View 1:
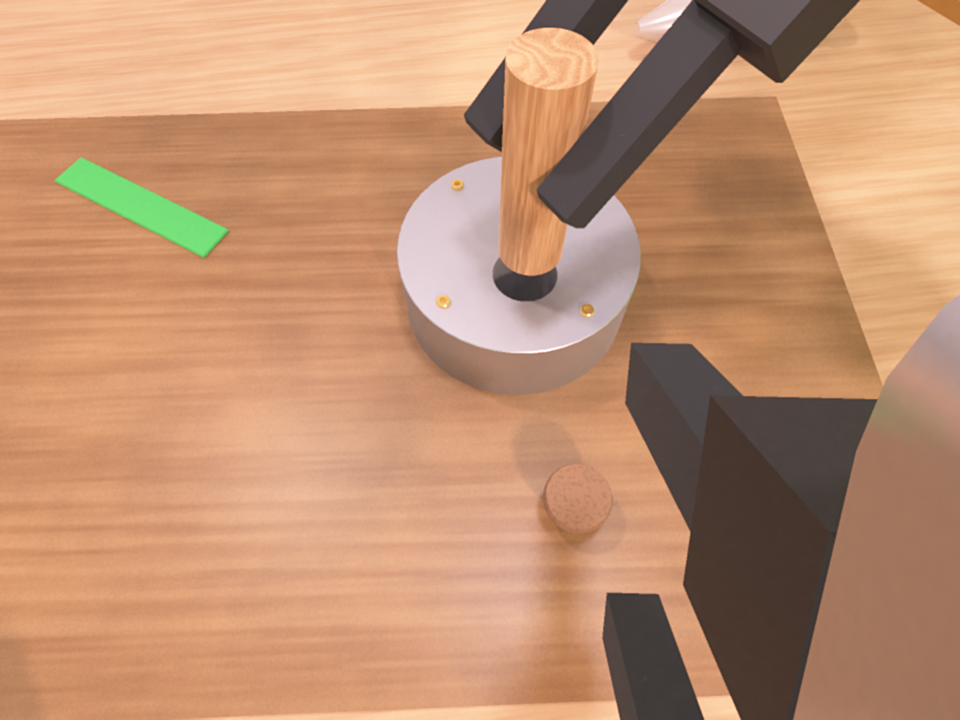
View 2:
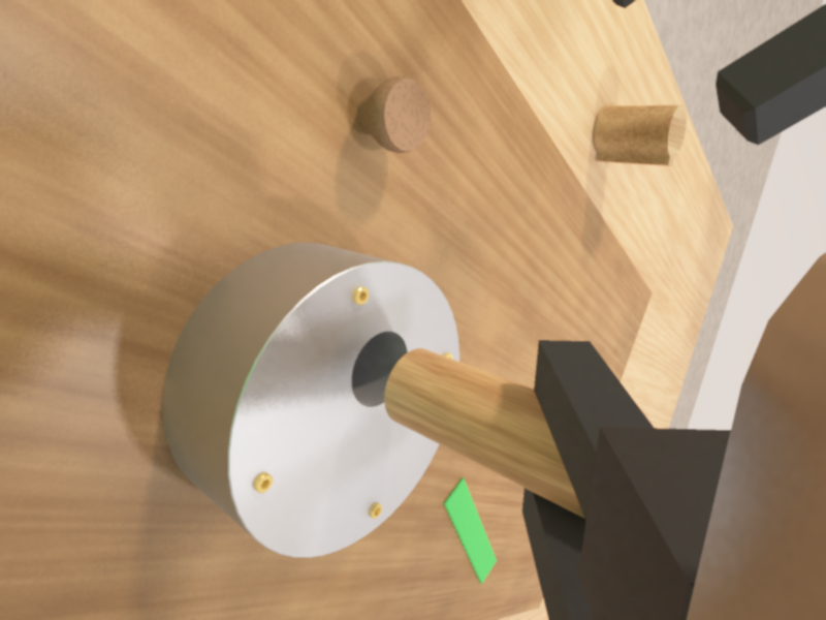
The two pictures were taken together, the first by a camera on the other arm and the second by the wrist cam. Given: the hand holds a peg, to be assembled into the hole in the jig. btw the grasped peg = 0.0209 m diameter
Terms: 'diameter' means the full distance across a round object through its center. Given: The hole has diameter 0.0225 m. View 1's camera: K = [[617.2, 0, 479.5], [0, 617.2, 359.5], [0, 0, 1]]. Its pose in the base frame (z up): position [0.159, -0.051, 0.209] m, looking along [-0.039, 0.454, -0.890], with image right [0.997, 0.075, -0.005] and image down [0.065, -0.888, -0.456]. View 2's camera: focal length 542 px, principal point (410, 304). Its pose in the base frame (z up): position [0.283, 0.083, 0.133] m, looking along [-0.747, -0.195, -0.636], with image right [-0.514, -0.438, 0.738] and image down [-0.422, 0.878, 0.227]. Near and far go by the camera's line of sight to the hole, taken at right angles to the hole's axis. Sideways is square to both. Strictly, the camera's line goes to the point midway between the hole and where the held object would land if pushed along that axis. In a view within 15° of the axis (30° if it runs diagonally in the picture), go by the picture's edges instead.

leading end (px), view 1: (530, 249)
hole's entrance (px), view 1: (524, 274)
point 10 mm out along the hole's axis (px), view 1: (526, 256)
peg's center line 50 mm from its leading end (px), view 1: (544, 127)
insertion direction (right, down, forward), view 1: [0.00, 0.46, 0.89]
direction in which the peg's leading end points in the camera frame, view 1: [0.00, 0.46, 0.89]
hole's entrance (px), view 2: (381, 369)
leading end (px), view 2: (411, 385)
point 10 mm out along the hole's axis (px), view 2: (406, 380)
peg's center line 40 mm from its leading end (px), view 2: (545, 444)
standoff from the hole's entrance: 13 mm
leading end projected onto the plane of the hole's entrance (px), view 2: (377, 370)
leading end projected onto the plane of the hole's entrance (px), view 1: (527, 272)

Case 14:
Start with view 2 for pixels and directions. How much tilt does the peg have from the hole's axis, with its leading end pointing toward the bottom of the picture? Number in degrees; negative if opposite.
0

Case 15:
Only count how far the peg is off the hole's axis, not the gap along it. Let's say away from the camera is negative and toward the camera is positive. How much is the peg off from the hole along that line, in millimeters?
+1 mm

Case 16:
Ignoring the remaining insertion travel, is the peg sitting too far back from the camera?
No.

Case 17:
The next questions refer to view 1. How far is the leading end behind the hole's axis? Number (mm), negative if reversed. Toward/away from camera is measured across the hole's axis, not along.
1
